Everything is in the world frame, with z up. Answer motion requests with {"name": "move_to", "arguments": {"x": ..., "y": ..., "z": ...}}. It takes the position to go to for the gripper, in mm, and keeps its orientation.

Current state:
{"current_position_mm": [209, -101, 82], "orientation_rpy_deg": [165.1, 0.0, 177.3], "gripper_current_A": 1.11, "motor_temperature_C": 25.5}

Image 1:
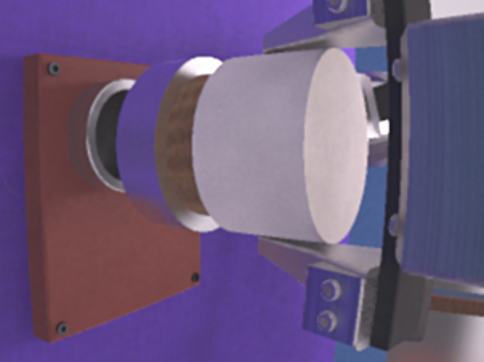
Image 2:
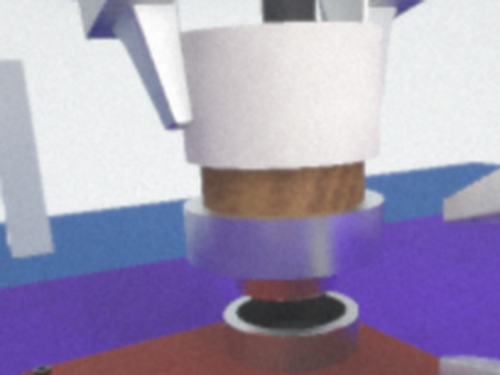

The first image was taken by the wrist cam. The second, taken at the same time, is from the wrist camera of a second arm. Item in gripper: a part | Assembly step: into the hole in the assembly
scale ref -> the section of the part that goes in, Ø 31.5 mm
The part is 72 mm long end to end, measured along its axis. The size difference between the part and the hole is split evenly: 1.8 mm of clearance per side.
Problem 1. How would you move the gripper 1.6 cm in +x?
{"name": "move_to", "arguments": {"x": 225, "y": -101, "z": 82}}
